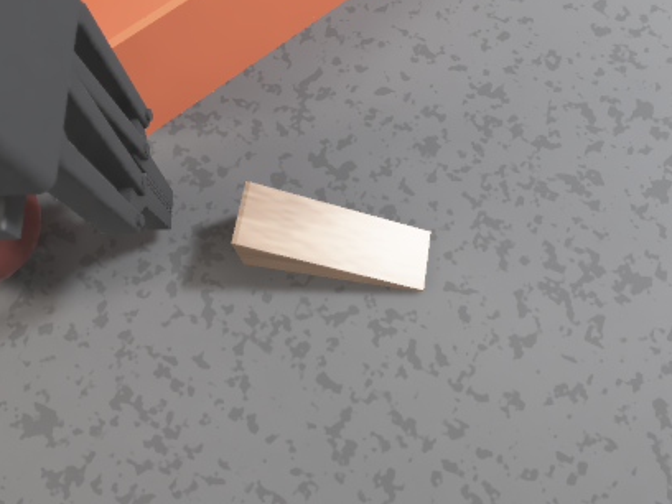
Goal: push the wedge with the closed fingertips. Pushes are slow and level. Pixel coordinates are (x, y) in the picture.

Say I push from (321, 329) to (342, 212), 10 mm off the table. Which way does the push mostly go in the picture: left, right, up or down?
up

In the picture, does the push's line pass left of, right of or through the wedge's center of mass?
Right of it

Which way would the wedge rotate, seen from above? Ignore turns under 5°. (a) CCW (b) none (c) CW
a
